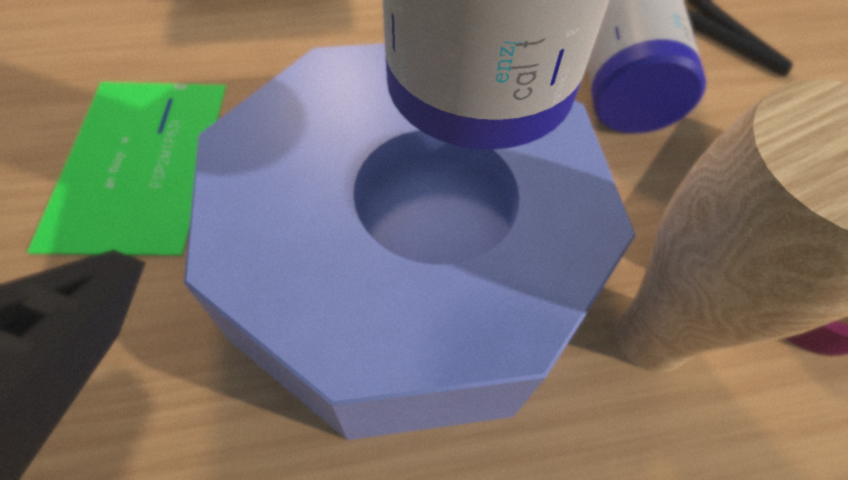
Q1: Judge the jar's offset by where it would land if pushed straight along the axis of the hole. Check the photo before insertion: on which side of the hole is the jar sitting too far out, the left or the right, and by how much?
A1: The right, 7 mm
